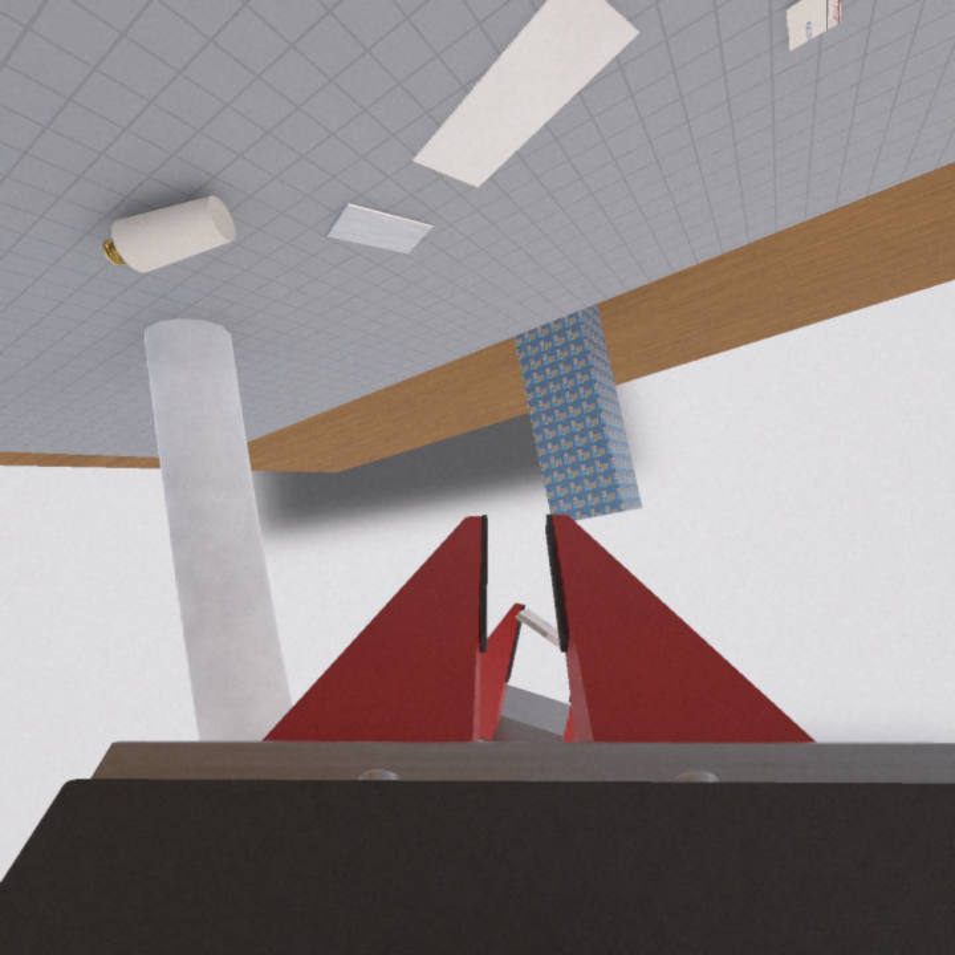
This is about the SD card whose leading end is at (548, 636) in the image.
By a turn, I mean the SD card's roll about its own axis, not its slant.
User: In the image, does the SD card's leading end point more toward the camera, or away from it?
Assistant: Toward
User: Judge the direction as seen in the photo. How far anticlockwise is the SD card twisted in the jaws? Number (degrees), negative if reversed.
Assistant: -20
